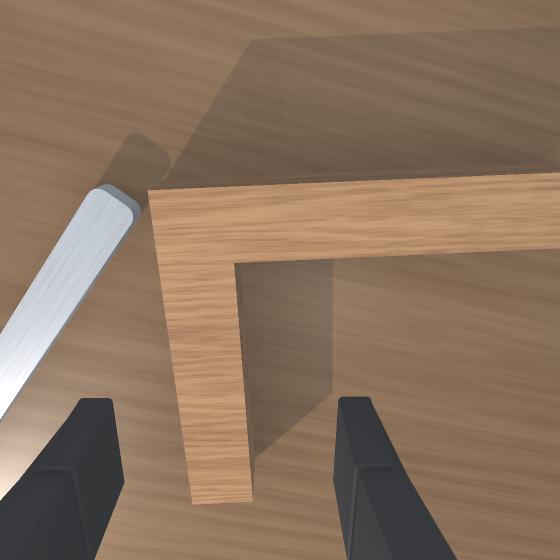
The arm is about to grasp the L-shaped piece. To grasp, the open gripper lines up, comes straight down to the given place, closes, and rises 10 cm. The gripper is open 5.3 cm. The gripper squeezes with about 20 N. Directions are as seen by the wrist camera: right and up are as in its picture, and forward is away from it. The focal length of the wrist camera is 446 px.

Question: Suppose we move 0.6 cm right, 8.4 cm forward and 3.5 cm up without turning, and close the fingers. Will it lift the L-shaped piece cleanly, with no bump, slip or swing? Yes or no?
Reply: No

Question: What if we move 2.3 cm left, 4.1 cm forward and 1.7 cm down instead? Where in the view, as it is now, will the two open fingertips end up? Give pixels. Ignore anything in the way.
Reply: (96, 448) and (253, 446)

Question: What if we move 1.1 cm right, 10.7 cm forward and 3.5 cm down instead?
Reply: (221, 433) and (330, 432)

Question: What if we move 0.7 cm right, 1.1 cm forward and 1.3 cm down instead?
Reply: (159, 476) and (355, 474)

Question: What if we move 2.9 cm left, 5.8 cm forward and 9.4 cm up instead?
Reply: (96, 134) and (238, 135)
